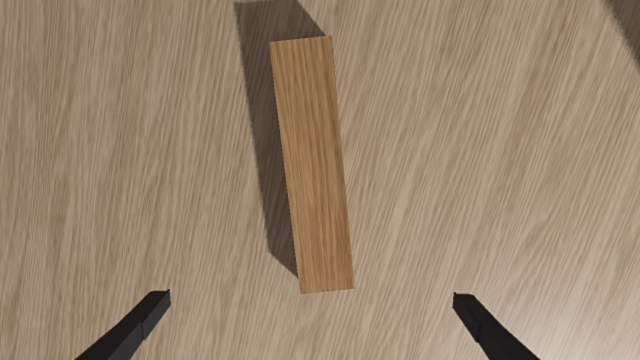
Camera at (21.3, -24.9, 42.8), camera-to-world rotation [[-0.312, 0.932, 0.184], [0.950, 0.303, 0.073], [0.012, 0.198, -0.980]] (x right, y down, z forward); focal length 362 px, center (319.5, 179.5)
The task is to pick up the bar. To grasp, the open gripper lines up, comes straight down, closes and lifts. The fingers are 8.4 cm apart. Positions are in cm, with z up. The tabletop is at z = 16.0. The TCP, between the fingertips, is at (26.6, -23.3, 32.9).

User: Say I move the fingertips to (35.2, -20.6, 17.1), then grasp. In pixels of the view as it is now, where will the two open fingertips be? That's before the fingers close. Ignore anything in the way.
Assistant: (258, 298) and (367, 299)

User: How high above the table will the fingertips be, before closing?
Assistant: 1.1 cm

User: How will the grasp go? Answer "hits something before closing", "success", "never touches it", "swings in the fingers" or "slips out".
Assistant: never touches it

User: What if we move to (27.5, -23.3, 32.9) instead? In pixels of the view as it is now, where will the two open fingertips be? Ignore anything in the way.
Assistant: (164, 321) and (442, 323)

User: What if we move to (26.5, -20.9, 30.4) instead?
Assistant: (260, 277) and (487, 279)
